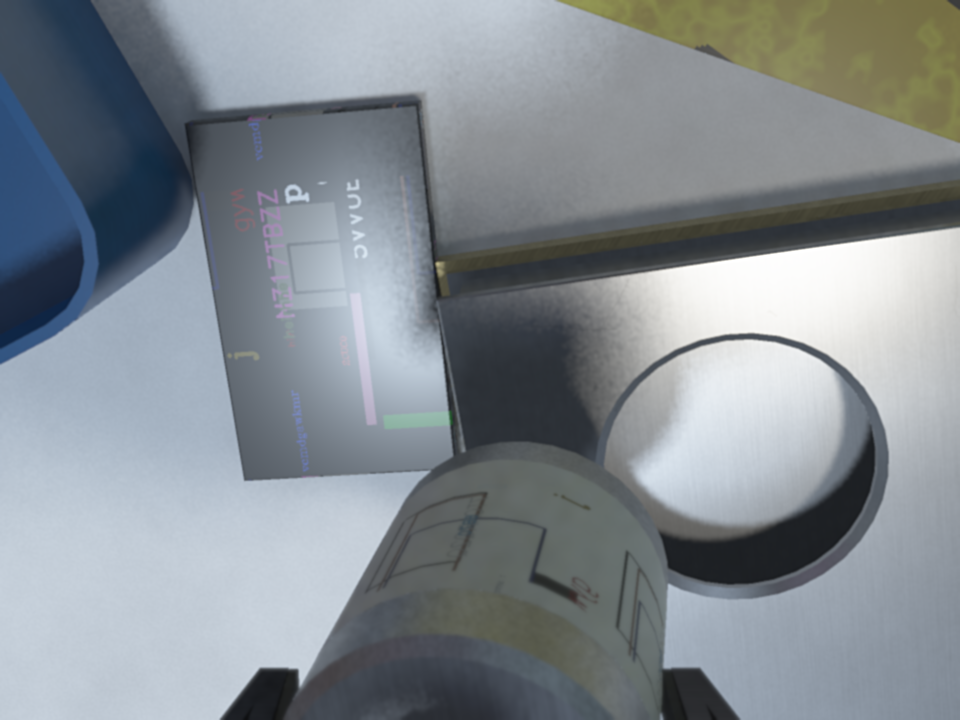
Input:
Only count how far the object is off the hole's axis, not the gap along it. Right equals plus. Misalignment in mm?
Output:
-43.2 mm
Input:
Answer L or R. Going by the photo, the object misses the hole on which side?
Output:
L
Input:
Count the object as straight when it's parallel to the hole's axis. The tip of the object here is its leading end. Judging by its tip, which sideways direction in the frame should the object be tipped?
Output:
Left
